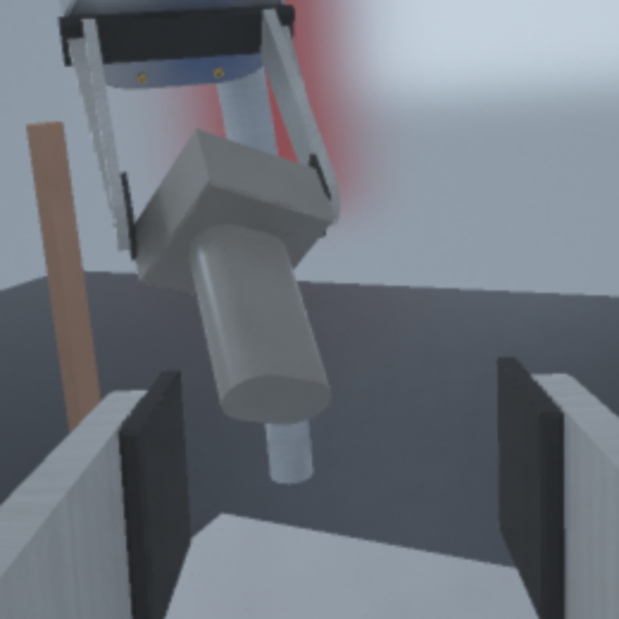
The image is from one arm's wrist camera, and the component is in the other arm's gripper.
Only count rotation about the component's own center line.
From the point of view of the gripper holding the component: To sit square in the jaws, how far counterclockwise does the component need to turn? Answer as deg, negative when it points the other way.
-29
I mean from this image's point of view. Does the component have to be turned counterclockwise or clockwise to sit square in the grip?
counterclockwise
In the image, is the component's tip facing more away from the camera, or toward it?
toward
